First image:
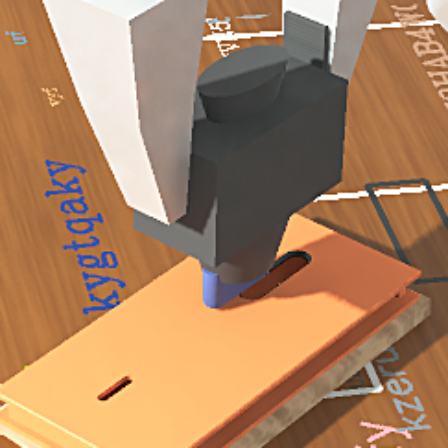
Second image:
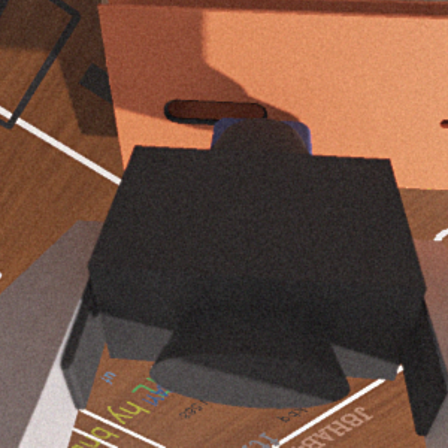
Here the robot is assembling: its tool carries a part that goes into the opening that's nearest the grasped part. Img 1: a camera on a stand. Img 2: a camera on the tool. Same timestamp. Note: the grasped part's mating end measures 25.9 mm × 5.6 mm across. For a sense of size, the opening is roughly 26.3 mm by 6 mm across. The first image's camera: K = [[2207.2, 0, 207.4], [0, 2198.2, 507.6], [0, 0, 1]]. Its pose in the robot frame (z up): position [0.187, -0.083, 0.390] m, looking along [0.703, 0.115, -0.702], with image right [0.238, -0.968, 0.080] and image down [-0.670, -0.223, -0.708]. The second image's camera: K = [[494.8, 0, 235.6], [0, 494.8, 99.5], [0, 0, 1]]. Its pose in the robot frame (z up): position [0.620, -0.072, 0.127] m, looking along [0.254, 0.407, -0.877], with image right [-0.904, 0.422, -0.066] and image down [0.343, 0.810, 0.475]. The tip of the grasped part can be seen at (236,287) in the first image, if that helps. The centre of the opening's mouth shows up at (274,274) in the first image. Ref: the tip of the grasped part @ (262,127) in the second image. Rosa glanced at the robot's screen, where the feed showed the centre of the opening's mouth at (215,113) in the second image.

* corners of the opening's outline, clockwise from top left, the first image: (236,291), (294,250), (311,258), (253,299)
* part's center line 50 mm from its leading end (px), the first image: (241,127)
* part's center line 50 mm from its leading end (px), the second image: (253,289)
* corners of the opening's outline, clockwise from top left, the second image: (166,102), (263,106), (262,124), (168,120)
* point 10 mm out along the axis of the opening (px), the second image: (211,136)
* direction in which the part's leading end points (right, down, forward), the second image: [0.08, -0.55, 0.83]
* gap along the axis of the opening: 1.4 mm
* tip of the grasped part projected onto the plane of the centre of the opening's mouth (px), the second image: (262,124)
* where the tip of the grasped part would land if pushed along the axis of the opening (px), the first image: (236,291)
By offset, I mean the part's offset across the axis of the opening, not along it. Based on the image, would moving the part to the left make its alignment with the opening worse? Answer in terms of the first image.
Yes
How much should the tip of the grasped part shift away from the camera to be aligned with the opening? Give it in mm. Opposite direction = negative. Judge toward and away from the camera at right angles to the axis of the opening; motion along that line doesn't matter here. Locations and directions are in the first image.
8.3
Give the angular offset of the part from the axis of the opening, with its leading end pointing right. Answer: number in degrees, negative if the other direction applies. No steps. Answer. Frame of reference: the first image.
0
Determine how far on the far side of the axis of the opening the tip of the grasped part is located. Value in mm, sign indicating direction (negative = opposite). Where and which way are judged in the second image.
2.1
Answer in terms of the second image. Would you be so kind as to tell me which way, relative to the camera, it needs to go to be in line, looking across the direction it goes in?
Toward the camera
